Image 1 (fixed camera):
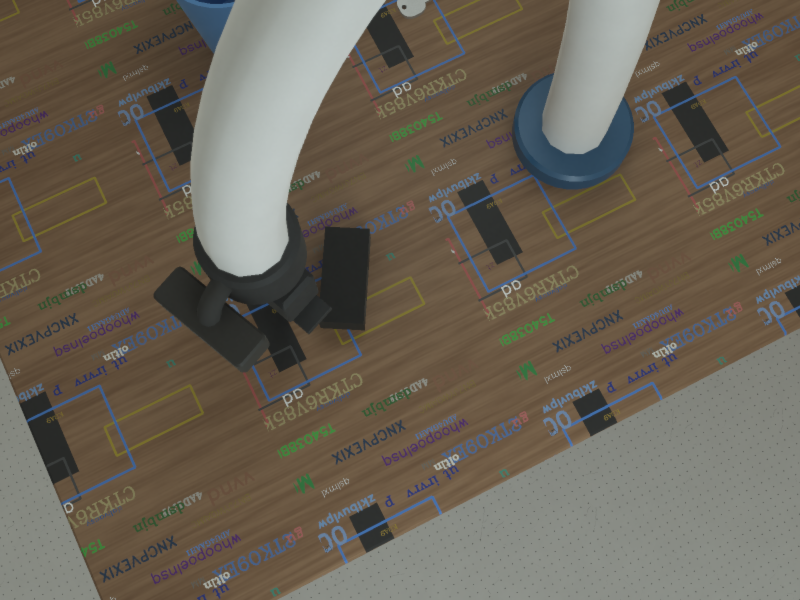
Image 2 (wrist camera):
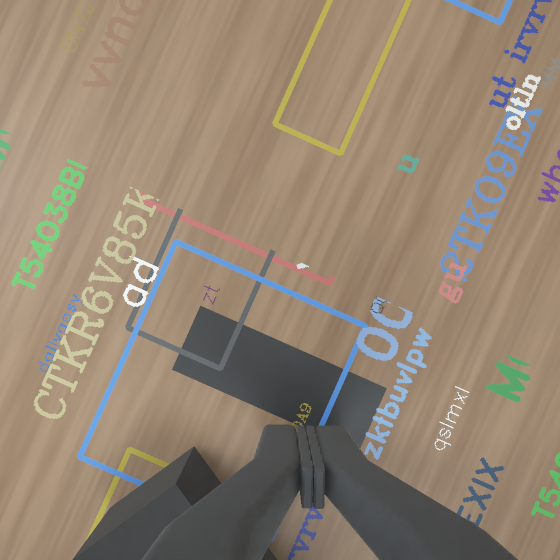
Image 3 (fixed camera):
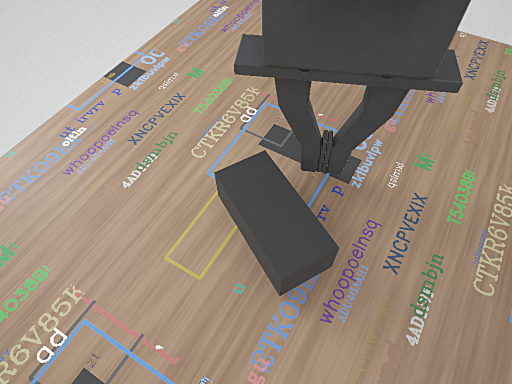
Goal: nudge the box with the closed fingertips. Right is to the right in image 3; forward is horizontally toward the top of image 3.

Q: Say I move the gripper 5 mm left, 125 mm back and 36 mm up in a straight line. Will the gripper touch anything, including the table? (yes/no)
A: yes
